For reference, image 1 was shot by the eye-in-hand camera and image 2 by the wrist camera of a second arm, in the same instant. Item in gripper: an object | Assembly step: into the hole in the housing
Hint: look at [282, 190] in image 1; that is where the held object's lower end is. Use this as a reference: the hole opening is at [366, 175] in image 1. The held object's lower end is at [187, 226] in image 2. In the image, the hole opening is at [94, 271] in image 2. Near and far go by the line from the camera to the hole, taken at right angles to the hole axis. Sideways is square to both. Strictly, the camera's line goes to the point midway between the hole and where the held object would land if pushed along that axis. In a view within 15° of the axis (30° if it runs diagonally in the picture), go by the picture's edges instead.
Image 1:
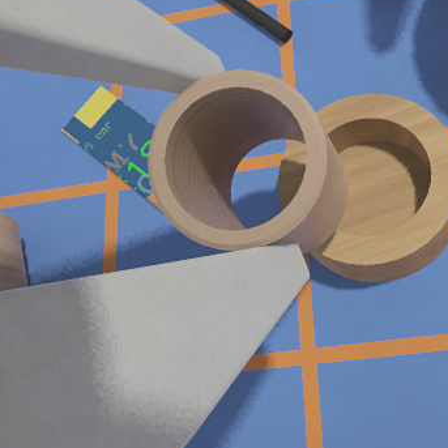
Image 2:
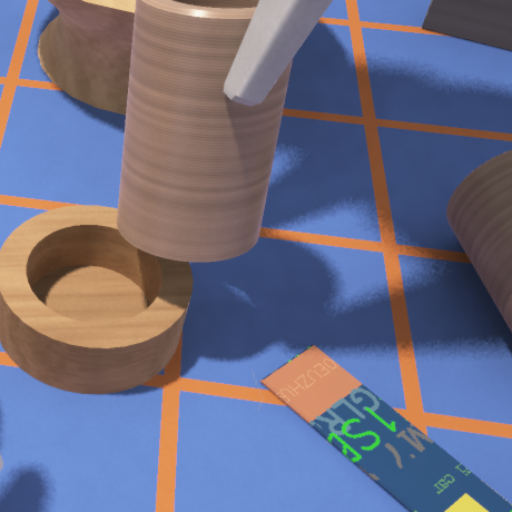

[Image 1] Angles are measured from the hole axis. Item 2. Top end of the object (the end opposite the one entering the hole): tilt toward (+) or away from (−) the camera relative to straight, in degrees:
15°
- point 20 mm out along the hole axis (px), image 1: [353, 138]
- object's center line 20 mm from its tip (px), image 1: [265, 178]
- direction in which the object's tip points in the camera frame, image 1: [0.15, 0.16, 0.98]
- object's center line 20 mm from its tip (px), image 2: [199, 133]
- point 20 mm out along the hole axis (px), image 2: [104, 200]
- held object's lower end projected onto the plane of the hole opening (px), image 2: [177, 264]
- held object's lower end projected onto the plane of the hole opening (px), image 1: [293, 207]
